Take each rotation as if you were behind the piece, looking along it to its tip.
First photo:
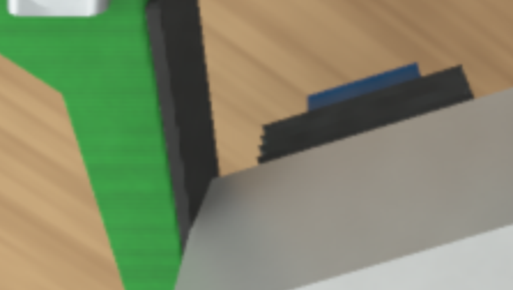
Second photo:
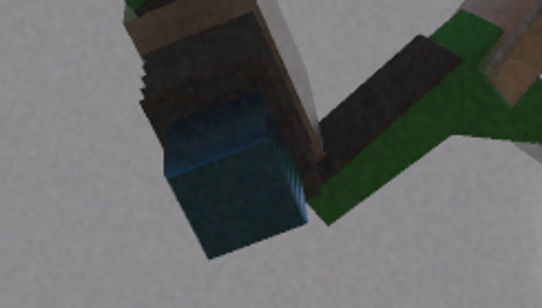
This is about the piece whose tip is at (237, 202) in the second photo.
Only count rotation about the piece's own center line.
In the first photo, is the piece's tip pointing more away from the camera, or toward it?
Away
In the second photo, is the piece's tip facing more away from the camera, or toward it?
Toward
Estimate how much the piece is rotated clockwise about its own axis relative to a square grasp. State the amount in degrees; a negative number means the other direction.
-16
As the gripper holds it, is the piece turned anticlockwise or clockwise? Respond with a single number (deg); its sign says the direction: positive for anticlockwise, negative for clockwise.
16
